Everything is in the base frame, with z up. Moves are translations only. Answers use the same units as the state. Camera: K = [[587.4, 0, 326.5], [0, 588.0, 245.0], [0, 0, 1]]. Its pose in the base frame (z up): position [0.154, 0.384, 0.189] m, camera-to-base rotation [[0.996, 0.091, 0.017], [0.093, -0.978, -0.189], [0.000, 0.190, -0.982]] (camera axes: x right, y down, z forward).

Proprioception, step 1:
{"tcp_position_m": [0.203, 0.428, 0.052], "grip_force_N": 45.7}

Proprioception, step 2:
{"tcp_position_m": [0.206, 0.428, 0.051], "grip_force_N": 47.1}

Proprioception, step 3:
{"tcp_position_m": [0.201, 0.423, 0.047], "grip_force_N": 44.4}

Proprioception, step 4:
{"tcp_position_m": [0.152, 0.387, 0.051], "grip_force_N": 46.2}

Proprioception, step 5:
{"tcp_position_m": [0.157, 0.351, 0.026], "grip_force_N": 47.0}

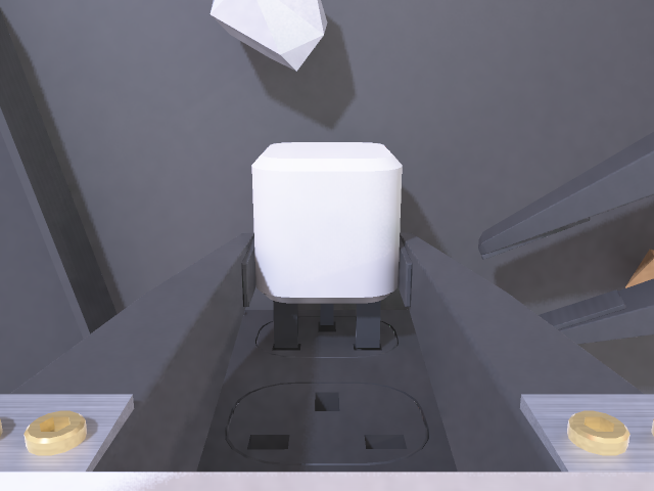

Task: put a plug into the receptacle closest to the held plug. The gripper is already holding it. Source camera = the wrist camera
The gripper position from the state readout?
[0.157, 0.351, 0.026]
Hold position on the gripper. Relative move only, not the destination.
[0.000, 0.000, 0.000]
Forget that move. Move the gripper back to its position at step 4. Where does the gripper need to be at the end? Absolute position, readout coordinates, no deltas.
[0.152, 0.387, 0.051]
